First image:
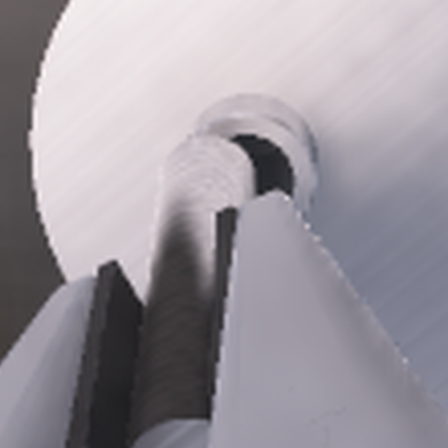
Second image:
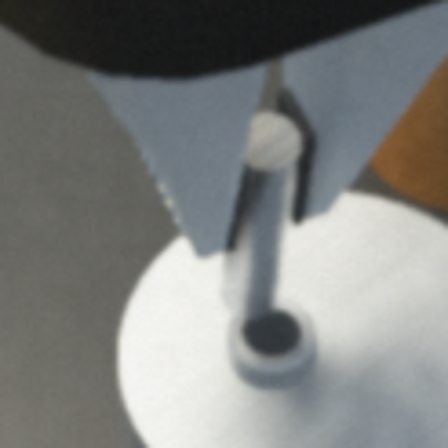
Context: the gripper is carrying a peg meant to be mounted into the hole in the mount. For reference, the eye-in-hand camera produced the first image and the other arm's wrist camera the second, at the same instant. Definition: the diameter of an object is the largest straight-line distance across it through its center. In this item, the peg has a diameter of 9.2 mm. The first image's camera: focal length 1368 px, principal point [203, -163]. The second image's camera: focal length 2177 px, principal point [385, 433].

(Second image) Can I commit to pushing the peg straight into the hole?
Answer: Not yet. Swing the peg's rear end 3 degrees left and 6 degrees farther from the camera, pivoting on its leading end. Shift the peg 4 mm right and 3 mm closer to the camera. Then guide it straight in.
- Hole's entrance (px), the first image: [248, 179]
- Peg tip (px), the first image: [207, 179]
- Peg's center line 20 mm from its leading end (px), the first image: [201, 298]
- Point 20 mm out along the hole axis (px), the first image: [235, 270]
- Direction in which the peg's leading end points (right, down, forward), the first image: [0.03, -0.25, 0.97]
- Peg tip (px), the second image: [249, 293]
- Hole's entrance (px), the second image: [271, 331]
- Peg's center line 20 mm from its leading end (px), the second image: [257, 223]
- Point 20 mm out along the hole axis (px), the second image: [273, 253]
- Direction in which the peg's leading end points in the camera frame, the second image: [-0.12, 0.44, 0.89]
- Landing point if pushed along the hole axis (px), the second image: [249, 317]
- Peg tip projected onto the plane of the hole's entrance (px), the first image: [213, 153]

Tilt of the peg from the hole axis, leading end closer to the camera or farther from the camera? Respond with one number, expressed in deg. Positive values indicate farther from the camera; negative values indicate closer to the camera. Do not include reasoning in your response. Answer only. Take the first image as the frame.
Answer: -5
